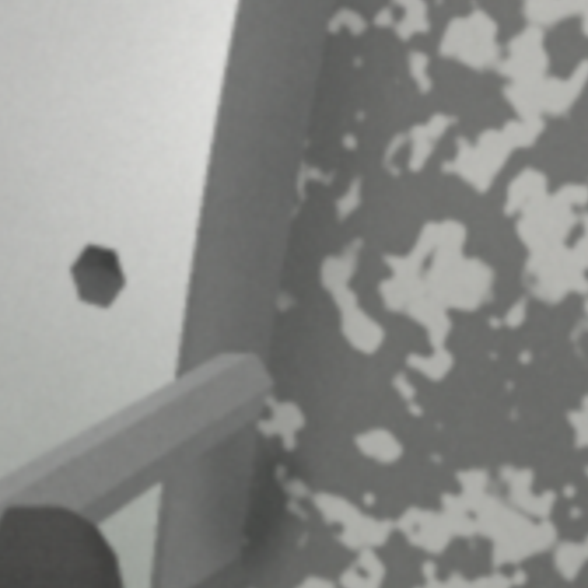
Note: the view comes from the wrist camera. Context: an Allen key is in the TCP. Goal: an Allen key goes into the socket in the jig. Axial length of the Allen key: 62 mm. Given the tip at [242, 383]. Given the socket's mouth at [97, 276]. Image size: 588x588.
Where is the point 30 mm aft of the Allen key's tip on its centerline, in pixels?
[65, 493]

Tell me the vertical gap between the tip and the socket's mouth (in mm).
9 mm

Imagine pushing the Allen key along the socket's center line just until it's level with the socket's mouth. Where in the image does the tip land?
[292, 362]

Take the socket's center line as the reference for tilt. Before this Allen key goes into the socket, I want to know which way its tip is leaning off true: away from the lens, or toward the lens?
Away from the lens

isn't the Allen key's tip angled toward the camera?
no

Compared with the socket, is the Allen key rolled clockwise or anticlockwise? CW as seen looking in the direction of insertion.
Anticlockwise

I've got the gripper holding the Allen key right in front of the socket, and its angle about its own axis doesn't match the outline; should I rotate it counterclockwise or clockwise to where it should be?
Rotate it 14° clockwise.

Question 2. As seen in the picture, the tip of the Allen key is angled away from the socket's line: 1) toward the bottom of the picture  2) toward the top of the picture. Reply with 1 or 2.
2

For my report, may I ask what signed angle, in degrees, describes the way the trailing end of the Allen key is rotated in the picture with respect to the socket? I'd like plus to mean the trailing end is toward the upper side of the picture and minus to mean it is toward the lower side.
-3°

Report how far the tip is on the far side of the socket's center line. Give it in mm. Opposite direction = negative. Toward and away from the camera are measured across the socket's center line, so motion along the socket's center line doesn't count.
-15
